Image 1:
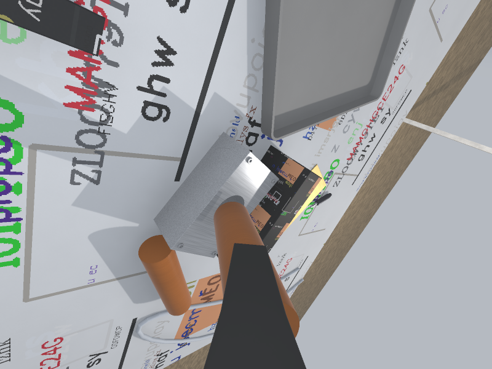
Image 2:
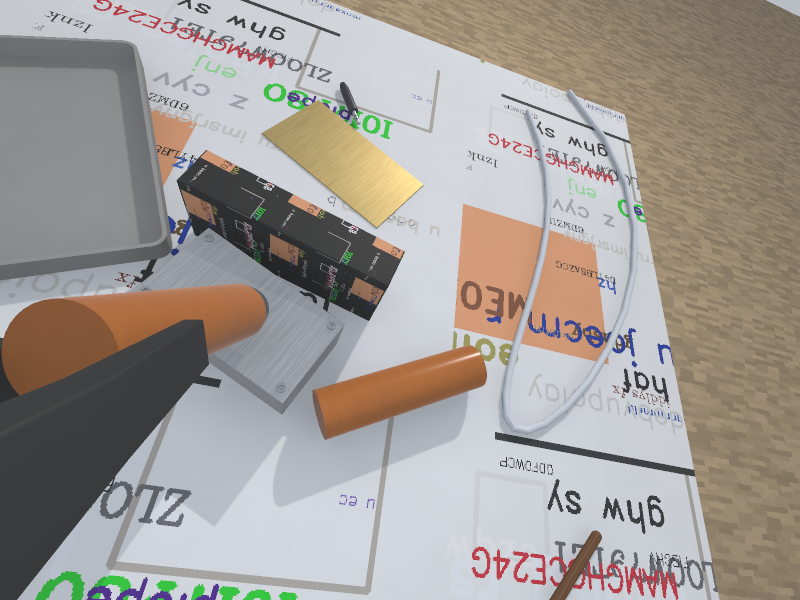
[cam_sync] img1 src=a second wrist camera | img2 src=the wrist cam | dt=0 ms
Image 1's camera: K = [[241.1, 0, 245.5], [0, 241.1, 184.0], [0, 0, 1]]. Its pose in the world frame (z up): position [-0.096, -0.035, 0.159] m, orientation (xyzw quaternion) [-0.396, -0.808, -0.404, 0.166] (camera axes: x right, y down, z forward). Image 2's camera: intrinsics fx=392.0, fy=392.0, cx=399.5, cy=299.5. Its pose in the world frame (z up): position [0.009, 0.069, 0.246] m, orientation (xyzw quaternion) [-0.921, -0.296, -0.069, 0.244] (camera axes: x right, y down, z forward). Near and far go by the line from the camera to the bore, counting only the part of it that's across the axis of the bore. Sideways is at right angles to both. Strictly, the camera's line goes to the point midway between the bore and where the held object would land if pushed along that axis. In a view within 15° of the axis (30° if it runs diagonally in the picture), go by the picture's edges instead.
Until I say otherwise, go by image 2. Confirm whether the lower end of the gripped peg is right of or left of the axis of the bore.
Left

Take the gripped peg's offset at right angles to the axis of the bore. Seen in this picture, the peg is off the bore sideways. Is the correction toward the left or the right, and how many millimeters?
Toward the right, 1 mm

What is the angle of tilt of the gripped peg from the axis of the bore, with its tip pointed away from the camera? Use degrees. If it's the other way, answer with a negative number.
+24

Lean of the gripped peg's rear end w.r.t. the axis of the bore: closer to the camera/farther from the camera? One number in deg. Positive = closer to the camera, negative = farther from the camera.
+24

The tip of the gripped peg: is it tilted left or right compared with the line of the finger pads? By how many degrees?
0 degrees

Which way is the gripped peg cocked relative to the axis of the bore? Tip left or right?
Right

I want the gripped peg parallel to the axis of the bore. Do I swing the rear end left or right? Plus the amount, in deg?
Right, 23 degrees

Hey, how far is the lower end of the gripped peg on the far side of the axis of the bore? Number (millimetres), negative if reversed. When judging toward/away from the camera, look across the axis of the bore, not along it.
-5

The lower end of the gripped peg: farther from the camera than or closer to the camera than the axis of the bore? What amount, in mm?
Closer, 5 mm
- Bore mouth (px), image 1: (230, 209)
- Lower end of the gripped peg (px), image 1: (231, 218)
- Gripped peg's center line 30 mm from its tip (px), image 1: (236, 236)
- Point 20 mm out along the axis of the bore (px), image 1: (244, 224)
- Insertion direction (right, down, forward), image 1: [-0.59, -0.52, 0.62]
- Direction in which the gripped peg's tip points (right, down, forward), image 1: [-0.18, -0.29, 0.94]
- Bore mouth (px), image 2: (240, 309)
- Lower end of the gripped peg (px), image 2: (238, 311)
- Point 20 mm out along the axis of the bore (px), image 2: (237, 293)
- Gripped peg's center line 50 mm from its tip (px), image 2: (184, 325)
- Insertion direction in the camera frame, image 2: [-0.27, 0.41, 0.87]
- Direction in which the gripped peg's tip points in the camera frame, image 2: [0.00, -0.08, 1.00]
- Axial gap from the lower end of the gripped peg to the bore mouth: 10 mm
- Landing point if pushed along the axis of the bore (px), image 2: (239, 318)
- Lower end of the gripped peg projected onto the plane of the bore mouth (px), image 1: (225, 211)

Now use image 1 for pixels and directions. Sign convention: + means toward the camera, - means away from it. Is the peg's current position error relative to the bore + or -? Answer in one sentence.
The error is +.

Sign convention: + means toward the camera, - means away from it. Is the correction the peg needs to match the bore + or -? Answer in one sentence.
The correction is -.

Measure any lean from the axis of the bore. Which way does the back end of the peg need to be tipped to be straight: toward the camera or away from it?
The back end needs to be tipped away from the camera.

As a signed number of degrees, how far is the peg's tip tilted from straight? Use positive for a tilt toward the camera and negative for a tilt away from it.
-32°
